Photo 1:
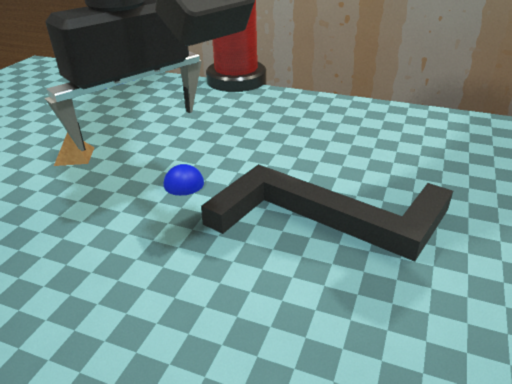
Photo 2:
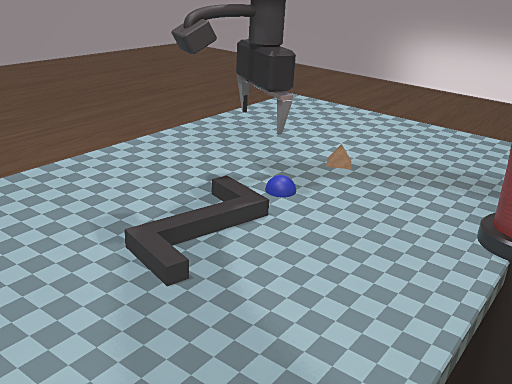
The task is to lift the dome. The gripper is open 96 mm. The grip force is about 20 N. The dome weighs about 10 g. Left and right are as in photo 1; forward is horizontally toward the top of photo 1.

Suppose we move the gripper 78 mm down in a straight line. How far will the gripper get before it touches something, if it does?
About 64 mm
